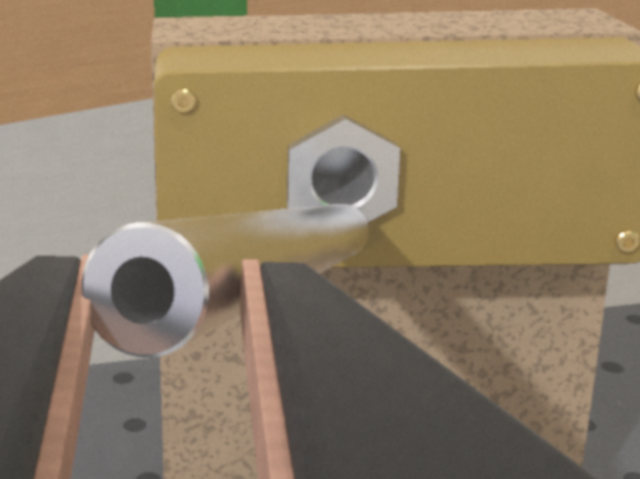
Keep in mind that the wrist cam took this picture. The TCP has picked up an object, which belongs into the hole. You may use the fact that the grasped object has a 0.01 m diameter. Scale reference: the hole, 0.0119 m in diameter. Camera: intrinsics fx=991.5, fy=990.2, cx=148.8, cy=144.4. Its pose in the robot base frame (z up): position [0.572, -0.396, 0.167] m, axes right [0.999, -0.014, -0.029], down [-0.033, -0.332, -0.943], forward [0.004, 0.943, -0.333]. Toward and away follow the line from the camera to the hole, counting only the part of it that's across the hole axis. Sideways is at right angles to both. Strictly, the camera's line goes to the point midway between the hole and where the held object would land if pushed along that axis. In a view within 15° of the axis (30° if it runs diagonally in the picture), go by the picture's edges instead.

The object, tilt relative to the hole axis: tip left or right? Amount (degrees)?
6.8° right
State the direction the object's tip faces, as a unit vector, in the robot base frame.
[0.31, 0.88, -0.37]
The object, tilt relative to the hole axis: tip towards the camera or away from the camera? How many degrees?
26.3° away
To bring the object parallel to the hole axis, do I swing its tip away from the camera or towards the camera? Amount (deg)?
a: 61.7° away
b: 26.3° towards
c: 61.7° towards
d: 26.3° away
b
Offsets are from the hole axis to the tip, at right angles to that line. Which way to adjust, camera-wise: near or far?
Near.
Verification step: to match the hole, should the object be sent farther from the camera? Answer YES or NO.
NO
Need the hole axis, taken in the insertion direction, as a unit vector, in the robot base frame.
[0.05, 1.00, 0.00]
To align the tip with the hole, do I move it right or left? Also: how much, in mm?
3.8 mm right
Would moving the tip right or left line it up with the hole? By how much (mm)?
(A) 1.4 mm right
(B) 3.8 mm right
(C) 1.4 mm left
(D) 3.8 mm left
B
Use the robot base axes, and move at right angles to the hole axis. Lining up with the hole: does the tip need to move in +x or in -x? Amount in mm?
0.6 mm +x
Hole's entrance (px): x=343, y=178
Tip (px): x=341, y=230
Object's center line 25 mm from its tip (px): x=322, y=236
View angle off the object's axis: 7.4°
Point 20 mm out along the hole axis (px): x=361, y=222
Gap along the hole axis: 3.5 mm
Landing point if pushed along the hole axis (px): x=338, y=222
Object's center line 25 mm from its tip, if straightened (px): x=364, y=293
